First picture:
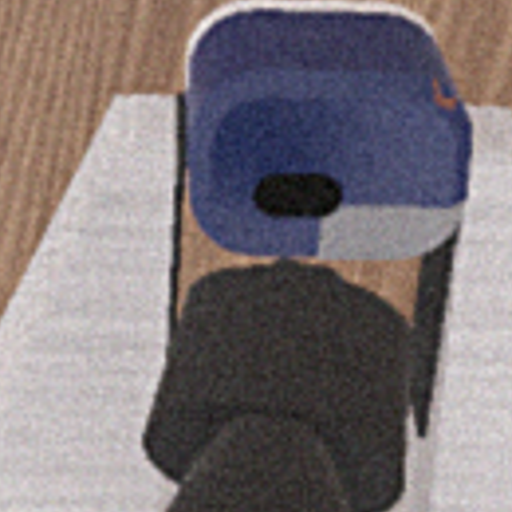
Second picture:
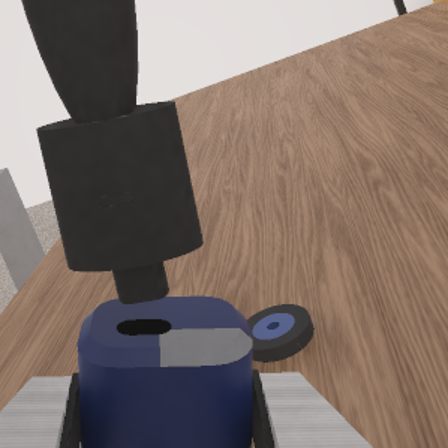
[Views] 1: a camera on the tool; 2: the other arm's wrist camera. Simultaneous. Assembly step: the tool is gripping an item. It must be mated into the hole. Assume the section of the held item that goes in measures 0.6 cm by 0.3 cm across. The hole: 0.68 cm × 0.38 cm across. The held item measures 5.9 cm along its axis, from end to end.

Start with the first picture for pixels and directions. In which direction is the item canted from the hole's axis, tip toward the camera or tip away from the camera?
away
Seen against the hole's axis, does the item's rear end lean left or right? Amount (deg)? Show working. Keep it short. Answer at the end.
Tip at [304, 280]
20 mm back along its center line: [274, 448]
If it were straight, that would be at [334, 454]
The difference has a component of 58.1 px left
At about 16.54 px/mm, that's 58.1 / 16.54 = 3.5 mm
Its rear end leans asin(3.5 / 20) = 10° that way, so its tip points right
Answer: left, 10 degrees
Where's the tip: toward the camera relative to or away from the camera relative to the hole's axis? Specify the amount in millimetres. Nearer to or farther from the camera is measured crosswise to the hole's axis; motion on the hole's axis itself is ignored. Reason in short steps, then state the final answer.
The first picture: tip at [304, 280], hole at [297, 196]
The second picture: tip at [144, 296], hole at [144, 327]
Let g be the gap along the axis, d the offset away from the first picture's camera, and s the offset to the right in the first picture
s ≈ -0.6 mm
In the first picture it looks 5.9 mm out along the axis: 0.48 g + 0.88 d = 5.9
In the second picture it looks 3.3 mm out along the axis: 0.88 g - 0.46 d + 0.09 s = 3.3
Solving: g = 5.7 mm, d = 3.6 mm
Answer: away, 3.6 mm
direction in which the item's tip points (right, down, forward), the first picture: [0.15, -0.28, 0.95]
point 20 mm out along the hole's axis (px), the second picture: [140, 167]
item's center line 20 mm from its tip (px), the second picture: [108, 129]
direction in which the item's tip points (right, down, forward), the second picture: [0.20, 0.97, 0.11]
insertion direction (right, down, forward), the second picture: [0.02, 0.99, 0.12]
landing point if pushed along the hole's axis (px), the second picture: [145, 342]
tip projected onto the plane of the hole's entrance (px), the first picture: [297, 240]
